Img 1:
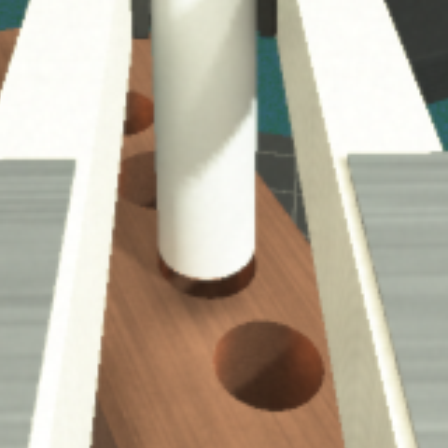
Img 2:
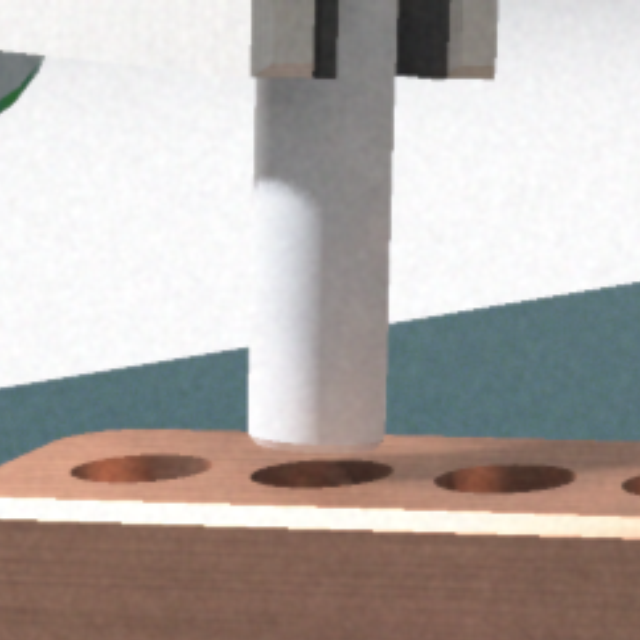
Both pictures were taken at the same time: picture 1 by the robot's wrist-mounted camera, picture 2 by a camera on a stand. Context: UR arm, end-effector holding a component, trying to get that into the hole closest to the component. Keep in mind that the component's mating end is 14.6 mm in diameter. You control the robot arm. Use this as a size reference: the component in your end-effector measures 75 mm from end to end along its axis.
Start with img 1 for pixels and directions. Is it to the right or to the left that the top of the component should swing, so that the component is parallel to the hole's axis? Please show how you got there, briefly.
Bottom at [206, 249]
30 mm back along its center line: [204, 81]
If it were straight, that would be at [223, 85]
The difference has a component of 19.4 px to the left
At about 7.1 px/mm, that's 19.4 / 7.1 = 2.7 mm
Its top leans asin(2.7 / 30) = 5° that way, so its bottom points to the right
Answer: Right
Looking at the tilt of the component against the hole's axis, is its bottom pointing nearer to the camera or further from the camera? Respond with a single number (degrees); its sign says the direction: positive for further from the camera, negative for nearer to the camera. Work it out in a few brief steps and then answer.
If it were straight, the component would be seen about 48° from end-on
It's seen about 49° from end-on
Its top leans 49 - 48 = 1° further from the camera, so its bottom points nearer to the camera
Answer: -1
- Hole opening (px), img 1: [207, 261]
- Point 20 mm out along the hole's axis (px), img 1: [217, 157]
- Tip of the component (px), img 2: [316, 443]
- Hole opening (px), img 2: [321, 473]
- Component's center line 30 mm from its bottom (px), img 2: [323, 164]
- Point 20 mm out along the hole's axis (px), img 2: [309, 290]
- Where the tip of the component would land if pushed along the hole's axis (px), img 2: [318, 472]
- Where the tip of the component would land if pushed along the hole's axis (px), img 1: [205, 265]
